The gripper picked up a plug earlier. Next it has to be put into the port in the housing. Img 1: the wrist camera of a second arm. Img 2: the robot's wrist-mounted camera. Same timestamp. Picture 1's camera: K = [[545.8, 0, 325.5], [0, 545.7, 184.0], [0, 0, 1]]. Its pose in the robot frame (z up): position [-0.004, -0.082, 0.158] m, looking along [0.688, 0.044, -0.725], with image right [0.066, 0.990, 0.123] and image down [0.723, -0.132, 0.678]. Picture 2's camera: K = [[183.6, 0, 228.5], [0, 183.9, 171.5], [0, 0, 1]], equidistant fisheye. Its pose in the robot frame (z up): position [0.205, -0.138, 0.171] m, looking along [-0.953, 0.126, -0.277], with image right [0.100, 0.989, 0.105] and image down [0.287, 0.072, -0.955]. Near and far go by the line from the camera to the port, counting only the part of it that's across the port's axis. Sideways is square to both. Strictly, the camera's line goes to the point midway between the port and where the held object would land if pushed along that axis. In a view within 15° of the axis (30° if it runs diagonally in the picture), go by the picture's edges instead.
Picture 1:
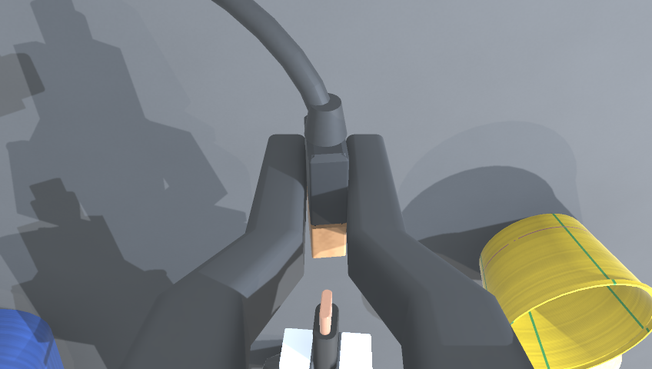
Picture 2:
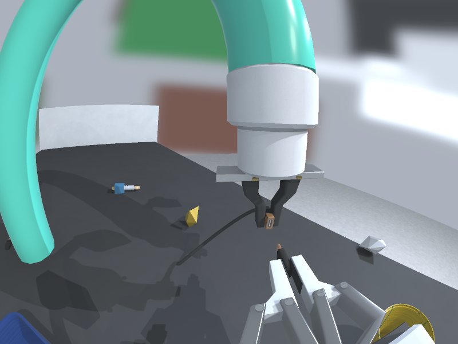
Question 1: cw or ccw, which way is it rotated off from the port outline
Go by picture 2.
ccw

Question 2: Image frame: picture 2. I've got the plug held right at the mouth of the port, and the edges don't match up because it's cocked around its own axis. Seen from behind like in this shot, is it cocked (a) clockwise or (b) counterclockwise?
b

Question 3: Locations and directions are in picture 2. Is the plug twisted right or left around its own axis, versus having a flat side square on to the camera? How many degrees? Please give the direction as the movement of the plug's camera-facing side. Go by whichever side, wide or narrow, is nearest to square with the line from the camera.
Unclear from this view: somewhere between 9° right and 40° right. A closer look or another angle would help.

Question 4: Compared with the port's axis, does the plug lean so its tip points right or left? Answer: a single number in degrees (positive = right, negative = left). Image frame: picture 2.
0

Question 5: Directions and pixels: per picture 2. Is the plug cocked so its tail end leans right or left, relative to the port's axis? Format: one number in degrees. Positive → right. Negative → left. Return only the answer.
0

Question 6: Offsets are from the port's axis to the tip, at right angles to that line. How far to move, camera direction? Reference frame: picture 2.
3 mm toward the camera.

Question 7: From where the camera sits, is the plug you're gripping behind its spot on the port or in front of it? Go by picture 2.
Behind
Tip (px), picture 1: [325, 303]
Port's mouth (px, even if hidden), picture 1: [325, 232]
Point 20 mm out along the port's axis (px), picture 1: [326, 293]
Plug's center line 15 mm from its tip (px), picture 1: [326, 338]
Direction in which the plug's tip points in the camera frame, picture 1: [0.00, -0.73, -0.68]
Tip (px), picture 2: [278, 247]
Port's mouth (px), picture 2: [270, 223]
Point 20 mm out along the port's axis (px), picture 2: [275, 237]
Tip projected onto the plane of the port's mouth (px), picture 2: [269, 226]
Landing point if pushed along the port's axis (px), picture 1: [325, 218]
